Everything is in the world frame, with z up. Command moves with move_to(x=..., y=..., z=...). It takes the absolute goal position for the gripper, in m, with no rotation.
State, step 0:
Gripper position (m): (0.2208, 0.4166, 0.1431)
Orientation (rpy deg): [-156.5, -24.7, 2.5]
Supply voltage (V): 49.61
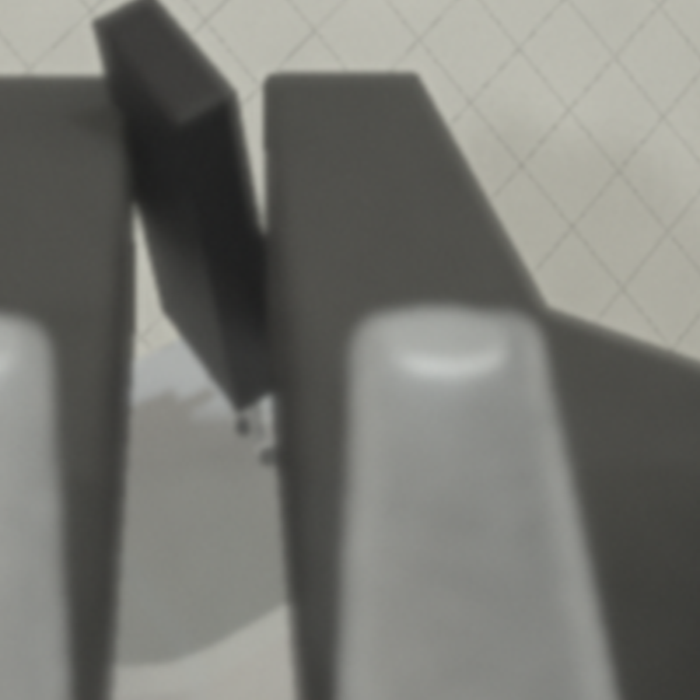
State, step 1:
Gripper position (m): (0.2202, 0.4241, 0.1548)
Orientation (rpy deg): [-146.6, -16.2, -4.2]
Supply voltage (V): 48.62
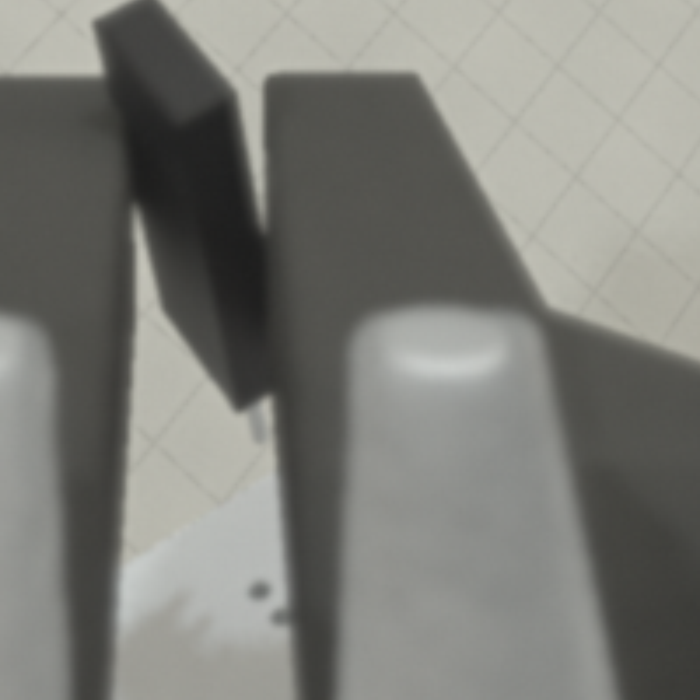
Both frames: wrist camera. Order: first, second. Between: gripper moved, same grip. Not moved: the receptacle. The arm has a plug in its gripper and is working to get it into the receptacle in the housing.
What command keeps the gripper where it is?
move_to(x=0.2202, y=0.4241, z=0.1548)
